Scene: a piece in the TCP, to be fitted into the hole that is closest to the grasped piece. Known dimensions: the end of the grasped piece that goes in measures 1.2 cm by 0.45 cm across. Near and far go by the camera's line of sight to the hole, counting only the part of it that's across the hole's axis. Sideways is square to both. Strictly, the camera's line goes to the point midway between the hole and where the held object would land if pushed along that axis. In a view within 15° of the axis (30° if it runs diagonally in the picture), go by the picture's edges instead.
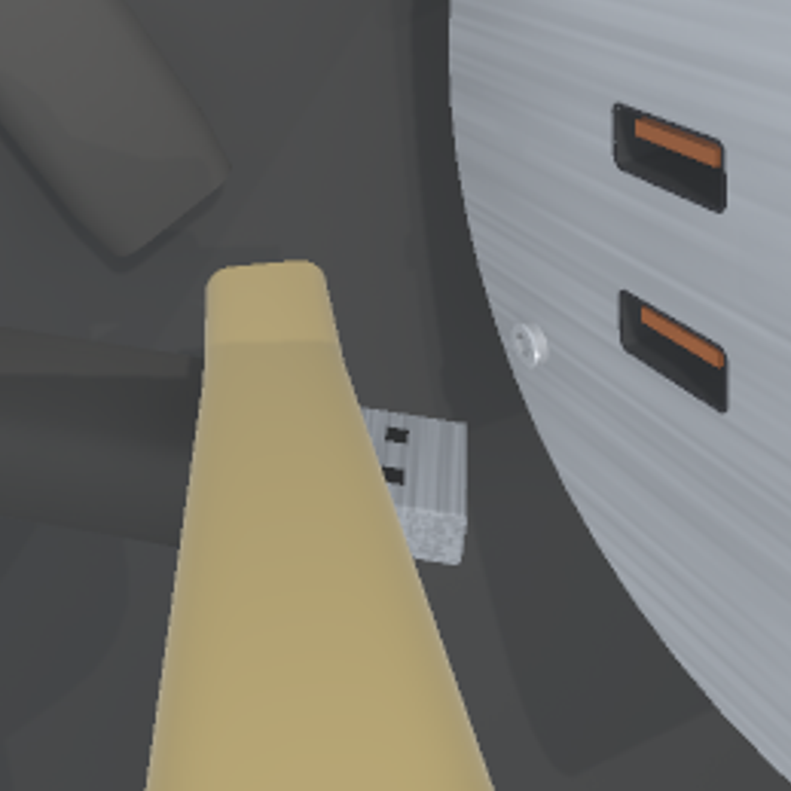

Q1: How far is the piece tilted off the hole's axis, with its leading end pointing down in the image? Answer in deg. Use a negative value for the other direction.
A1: +27

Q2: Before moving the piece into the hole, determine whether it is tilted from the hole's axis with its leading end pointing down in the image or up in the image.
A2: down

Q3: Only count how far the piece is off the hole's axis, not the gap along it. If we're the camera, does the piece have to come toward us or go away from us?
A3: toward us

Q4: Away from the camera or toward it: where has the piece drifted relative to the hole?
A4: Away from it

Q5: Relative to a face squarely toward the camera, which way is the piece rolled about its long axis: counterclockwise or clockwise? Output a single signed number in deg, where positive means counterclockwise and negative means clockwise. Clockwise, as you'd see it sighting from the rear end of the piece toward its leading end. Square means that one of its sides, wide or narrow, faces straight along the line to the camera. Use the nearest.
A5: -36

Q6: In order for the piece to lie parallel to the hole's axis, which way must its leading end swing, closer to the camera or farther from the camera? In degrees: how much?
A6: farther, 19°

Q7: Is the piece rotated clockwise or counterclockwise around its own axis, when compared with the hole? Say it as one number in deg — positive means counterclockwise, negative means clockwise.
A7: -4

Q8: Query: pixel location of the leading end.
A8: (464, 491)

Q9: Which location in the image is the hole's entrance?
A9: (670, 348)

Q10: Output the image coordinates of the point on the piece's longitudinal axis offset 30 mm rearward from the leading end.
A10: (90, 430)

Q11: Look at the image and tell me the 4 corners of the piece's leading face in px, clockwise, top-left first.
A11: (468, 422), (468, 516), (460, 567), (461, 469)

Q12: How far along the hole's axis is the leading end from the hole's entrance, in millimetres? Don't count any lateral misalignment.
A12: 20.9 mm

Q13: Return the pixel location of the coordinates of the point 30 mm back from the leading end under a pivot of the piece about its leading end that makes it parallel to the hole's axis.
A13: (89, 630)

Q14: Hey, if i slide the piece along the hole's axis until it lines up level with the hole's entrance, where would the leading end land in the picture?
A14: (679, 412)
